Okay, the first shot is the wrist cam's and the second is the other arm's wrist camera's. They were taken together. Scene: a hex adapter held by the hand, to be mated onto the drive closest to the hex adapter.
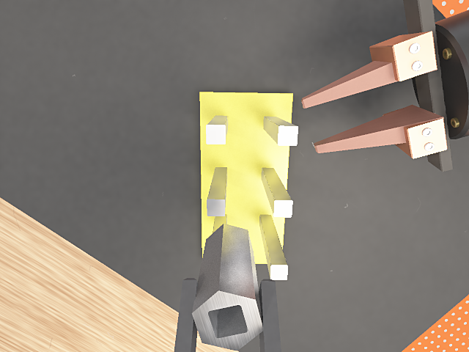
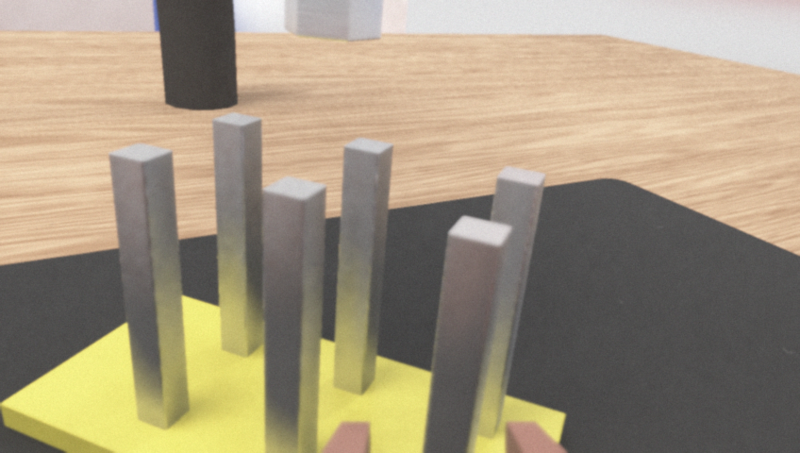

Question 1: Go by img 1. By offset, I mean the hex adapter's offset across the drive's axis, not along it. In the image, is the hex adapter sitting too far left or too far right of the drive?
Right
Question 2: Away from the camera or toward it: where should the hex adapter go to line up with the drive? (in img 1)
Toward it
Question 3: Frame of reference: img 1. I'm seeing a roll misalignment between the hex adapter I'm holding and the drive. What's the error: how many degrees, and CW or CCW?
14.9° CCW
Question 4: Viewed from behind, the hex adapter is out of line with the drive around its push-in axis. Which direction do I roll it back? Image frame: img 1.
Clockwise
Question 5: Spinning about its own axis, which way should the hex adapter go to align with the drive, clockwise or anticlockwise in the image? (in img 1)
It should go clockwise.
